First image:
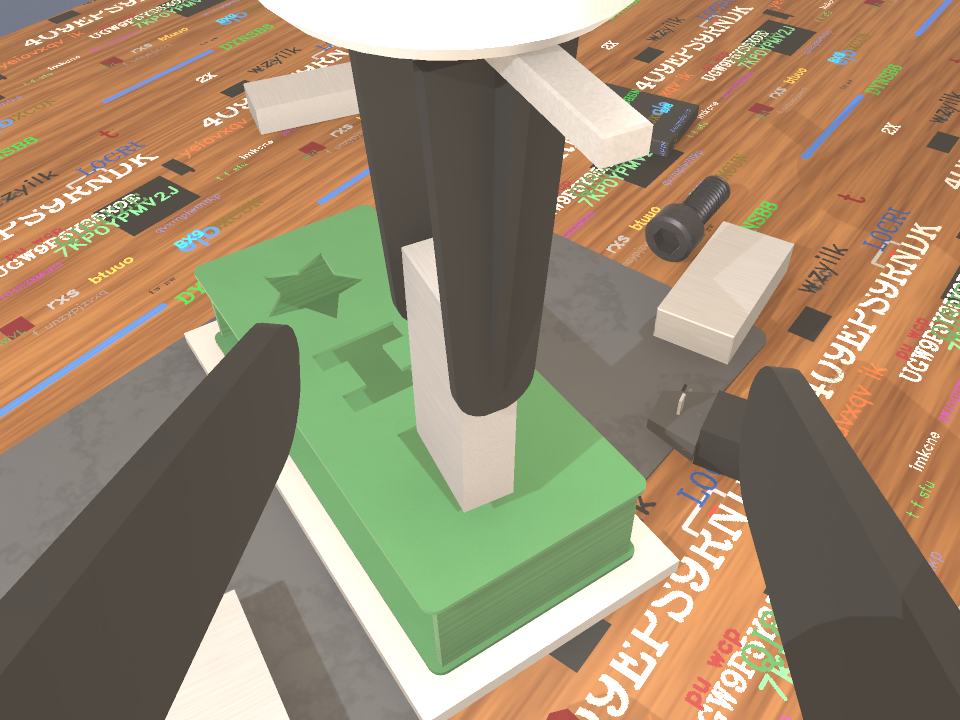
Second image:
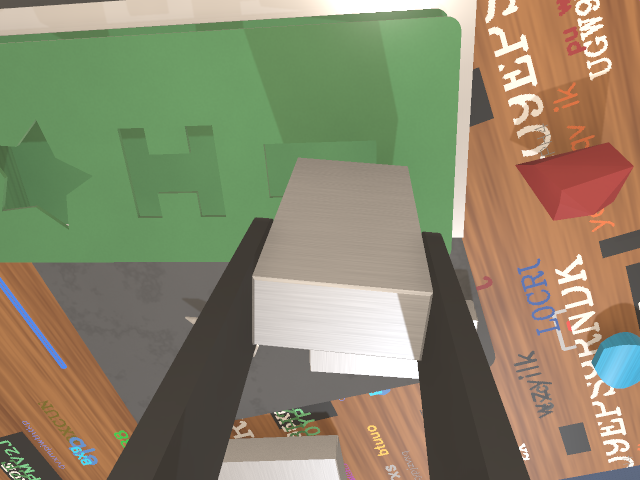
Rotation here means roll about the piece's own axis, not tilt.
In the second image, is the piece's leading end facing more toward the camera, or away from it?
Away
